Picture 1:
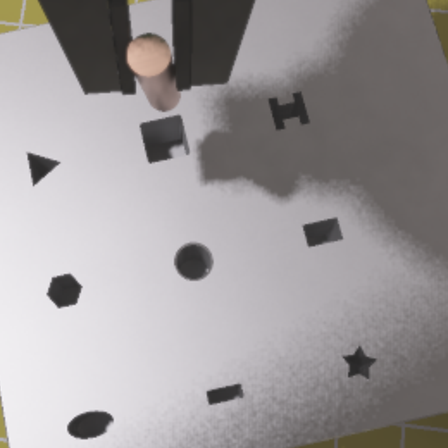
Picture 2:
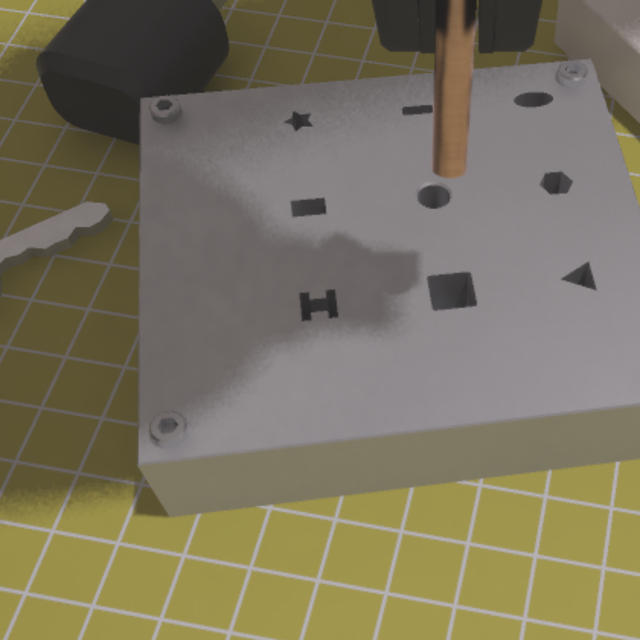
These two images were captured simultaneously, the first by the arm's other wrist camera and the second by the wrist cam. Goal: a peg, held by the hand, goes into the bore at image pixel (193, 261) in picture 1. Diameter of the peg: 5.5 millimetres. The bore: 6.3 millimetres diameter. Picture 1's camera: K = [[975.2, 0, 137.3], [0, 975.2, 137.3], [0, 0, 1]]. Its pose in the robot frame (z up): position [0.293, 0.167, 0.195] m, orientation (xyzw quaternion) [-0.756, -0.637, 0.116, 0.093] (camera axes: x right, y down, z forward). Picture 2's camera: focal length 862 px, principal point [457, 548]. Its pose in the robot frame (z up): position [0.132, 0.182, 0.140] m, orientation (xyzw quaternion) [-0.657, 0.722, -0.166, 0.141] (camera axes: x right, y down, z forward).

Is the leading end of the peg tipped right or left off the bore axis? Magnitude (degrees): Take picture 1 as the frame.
1° right
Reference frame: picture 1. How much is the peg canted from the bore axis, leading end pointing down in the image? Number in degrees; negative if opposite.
-12
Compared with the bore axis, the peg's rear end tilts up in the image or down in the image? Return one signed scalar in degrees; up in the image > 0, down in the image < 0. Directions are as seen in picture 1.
-12
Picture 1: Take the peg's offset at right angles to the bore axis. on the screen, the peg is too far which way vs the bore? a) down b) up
b
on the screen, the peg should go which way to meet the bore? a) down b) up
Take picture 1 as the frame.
a
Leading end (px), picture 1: [164, 95]
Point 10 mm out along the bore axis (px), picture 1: [193, 251]
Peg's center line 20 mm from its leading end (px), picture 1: [157, 76]
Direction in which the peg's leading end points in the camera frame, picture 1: [0.08, 0.09, 0.99]
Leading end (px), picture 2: [449, 168]
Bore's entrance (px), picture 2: [433, 195]
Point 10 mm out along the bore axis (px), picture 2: [433, 151]
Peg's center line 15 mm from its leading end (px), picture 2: [453, 66]
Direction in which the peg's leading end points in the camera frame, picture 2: [-0.05, 0.60, 0.80]
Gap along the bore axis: 26.4 mm
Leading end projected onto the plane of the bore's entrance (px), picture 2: [448, 288]
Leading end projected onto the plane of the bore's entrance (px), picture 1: [168, 141]
